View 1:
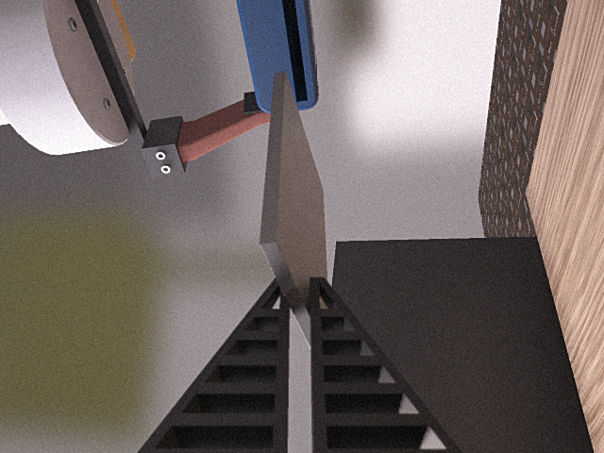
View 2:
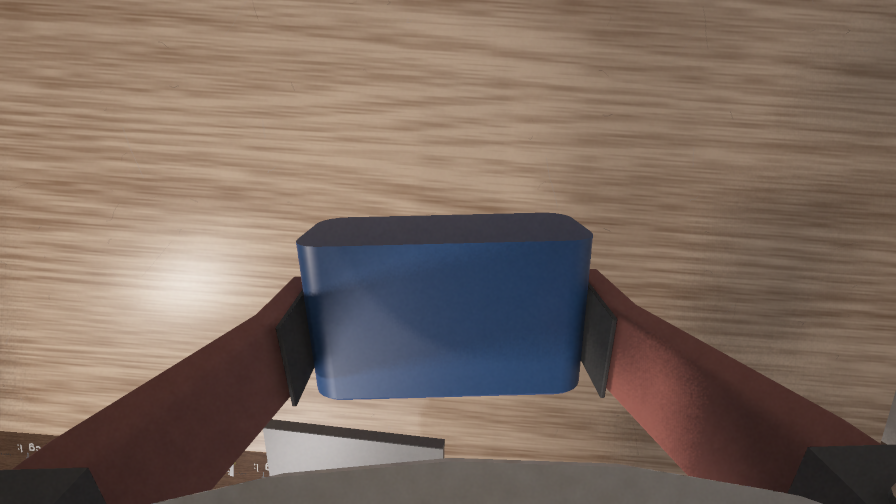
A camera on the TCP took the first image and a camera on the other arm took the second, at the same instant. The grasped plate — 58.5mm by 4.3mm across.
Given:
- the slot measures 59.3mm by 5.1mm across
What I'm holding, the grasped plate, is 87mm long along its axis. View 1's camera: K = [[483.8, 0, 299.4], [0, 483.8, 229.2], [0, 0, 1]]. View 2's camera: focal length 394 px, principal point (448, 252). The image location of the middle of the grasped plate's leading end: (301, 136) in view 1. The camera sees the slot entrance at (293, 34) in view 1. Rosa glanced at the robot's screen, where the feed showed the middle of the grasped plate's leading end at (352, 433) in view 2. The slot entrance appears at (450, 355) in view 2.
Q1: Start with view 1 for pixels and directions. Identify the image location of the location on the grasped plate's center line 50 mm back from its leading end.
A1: (300, 221)

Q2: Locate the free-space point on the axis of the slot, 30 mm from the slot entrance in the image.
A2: (292, 65)

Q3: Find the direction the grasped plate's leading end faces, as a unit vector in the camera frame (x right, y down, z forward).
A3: [0.00, -0.70, 0.71]

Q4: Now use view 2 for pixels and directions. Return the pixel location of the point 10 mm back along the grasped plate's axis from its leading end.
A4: (354, 458)

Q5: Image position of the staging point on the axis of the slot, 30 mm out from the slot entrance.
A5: (452, 436)

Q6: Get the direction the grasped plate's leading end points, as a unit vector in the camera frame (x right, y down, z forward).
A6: [0.02, -0.95, -0.30]

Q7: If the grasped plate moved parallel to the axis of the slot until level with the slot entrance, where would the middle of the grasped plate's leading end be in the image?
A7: (344, 360)

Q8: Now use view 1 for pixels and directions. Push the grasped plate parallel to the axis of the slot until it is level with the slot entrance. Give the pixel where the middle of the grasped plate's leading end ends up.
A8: (300, 105)

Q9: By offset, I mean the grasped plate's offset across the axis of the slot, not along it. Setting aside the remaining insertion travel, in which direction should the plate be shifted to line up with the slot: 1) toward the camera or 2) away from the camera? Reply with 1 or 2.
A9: 1

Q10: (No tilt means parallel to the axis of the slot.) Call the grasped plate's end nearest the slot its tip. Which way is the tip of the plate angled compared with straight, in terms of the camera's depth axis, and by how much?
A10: Toward the camera, 3°

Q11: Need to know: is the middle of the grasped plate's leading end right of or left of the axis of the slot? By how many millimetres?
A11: Right, 3.6 mm

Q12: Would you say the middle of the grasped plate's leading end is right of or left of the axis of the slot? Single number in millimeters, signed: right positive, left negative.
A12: +3.6

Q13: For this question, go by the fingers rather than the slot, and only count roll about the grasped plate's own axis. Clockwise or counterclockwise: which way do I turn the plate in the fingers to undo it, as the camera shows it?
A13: clockwise

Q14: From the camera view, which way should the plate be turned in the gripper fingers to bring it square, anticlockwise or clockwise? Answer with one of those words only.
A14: clockwise

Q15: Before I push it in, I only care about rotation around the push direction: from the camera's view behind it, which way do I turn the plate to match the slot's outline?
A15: Clockwise

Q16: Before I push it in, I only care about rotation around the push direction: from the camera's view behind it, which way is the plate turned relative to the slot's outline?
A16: Counterclockwise

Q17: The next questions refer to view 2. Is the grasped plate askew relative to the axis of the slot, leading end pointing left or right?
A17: Right

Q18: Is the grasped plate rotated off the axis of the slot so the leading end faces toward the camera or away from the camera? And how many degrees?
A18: 0°
